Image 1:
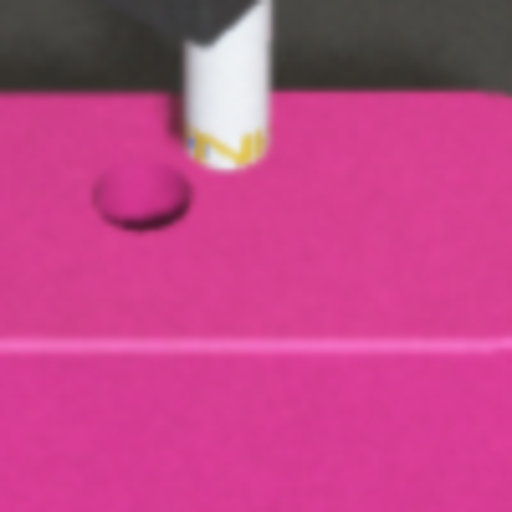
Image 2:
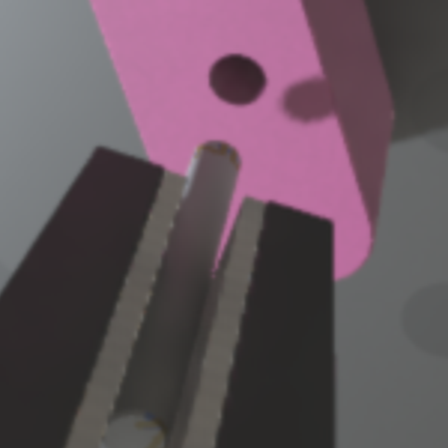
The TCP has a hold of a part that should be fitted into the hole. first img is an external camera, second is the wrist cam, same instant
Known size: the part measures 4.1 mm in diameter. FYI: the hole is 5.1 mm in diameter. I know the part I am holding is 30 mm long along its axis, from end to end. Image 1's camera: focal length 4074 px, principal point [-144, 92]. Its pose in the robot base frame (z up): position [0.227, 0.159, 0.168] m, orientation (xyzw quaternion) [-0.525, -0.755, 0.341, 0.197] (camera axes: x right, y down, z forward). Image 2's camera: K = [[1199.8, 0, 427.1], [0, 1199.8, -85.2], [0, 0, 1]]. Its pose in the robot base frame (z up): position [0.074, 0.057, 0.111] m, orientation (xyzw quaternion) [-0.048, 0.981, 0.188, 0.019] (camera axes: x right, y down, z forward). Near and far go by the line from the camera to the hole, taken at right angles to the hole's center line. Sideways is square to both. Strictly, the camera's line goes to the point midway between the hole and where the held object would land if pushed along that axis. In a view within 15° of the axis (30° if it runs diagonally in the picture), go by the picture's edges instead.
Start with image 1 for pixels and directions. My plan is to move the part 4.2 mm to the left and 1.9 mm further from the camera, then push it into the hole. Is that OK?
Not yet. Swing the part's tail end 3.1° nearer to the camera, pivoting on its tip. Then make that move, and push it straight in.
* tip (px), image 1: [225, 144]
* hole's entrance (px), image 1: [142, 195]
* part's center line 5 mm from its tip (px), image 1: [226, 66]
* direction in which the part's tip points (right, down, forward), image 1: [0.05, 0.76, 0.65]
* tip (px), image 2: [217, 159]
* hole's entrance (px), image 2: [237, 80]
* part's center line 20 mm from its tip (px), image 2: [169, 322]
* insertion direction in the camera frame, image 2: [0.05, -0.37, 0.93]
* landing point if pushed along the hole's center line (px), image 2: [230, 125]
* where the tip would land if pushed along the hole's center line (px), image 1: [225, 222]
